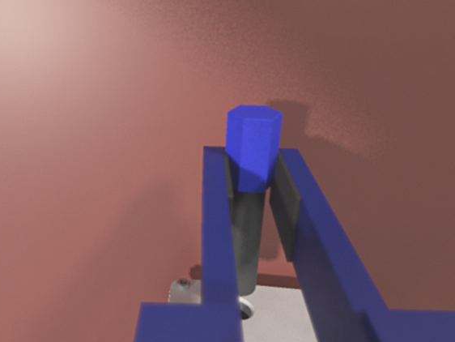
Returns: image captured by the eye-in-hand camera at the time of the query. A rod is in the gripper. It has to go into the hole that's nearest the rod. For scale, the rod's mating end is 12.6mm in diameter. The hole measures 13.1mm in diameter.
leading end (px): (240, 287)
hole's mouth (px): (236, 307)
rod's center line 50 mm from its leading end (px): (249, 178)
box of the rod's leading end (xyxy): [227, 278, 252, 296]
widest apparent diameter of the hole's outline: 32 px
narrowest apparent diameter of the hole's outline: 20 px
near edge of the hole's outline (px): (234, 317)
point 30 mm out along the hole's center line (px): (247, 242)

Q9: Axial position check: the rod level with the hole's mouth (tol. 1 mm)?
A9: no
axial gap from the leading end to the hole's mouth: 9.8 mm
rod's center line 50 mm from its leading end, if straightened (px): (259, 171)

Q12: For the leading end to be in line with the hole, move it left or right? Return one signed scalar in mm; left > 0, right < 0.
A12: 0.1

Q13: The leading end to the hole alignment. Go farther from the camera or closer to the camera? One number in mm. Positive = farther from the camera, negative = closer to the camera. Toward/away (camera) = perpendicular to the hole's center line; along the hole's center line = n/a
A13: 0.1

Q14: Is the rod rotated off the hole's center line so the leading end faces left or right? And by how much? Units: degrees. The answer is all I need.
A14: right, 4°

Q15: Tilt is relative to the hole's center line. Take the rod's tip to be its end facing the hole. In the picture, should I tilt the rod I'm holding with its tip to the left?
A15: Yes

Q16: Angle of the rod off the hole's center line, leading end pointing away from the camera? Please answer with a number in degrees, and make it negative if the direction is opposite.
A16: 9

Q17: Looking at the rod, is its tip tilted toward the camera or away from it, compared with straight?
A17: away
